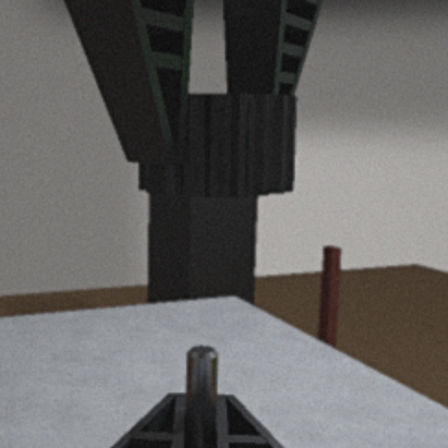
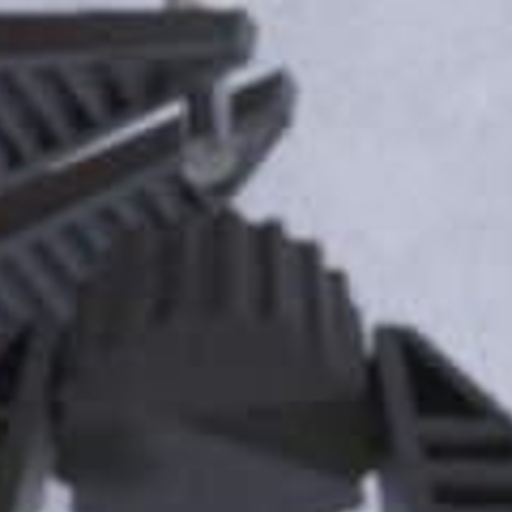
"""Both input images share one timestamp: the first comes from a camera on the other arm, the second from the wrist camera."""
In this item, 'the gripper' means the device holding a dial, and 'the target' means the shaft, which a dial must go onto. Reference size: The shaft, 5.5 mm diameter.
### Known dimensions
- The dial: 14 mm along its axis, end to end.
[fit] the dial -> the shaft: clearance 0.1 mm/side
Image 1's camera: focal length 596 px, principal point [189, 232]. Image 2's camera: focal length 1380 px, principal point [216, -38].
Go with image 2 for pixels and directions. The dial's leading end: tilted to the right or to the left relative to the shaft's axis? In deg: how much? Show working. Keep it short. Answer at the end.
Leading end at [216, 335]
10 mm back along its center line: [214, 412]
If it were straight, that would be at [219, 412]
The difference has a component of 5.0 px to the left
At about 12.95 px/mm, that's 5.0 / 12.95 = 0.4 mm
Its rear end leans asin(0.4 / 10) = 2° that way, so its leading end points to the right
So: 2° right

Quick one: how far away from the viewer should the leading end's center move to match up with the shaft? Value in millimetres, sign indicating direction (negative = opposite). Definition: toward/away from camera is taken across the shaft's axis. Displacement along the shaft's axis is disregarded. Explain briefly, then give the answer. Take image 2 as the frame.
Image 2: leading end at [216, 335], shaft at [209, 164]
Image 1: leading end at [215, 188], shaft at [202, 349]
Let g be the gap along the axis, d the offset away from image 2's camera, and s the offset to the right in image 2
s ≈ 0.0 mm
In image 2 it looks 14.3 mm out along the axis: 0.47 g + 0.88 d = 14.3
In image 1 it looks 25.4 mm out along the axis: 0.94 g - 0.17 d + 0.29 s = 25.4
Solving: g = 27.3 mm, d = 1.7 mm
So: -1.7

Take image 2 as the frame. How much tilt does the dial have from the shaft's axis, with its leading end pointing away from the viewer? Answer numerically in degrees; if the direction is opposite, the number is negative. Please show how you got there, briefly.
Leading end at [216, 335]
10 mm back along its center line: [214, 412]
If it were straight, that would be at [219, 412]
The difference has a component of 0.0 px away from the viewer
At about 10.74 px/mm, that's 0.0 / 10.74 = 0.0 mm
Its rear end leans asin(0.0 / 10) = 0° that way
So: 0
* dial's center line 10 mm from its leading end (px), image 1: [216, 125]
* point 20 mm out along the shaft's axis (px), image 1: [205, 231]
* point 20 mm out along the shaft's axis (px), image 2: [213, 271]
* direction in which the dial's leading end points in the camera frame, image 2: [0.01, -0.34, 0.94]
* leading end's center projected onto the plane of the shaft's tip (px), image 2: [209, 178]
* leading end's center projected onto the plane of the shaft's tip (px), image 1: [210, 351]
